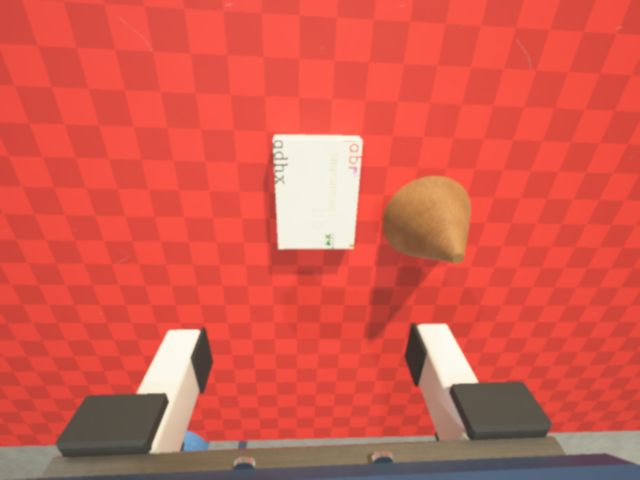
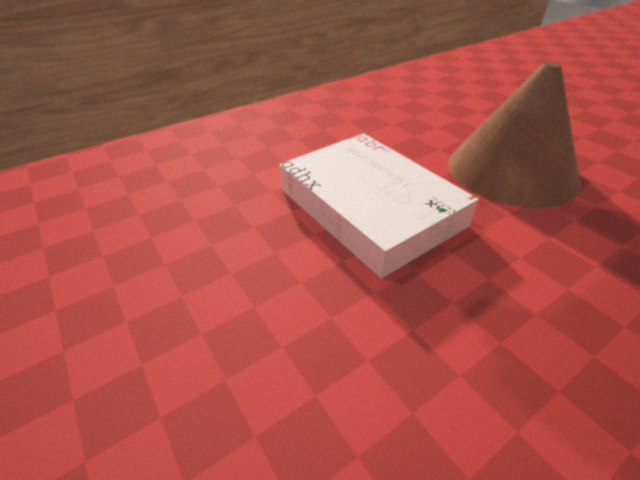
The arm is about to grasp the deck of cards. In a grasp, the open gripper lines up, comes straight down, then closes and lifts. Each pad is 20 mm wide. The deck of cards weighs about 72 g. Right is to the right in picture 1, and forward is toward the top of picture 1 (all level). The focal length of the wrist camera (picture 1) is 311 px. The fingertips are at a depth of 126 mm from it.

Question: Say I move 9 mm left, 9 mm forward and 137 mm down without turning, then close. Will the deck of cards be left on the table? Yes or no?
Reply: Yes
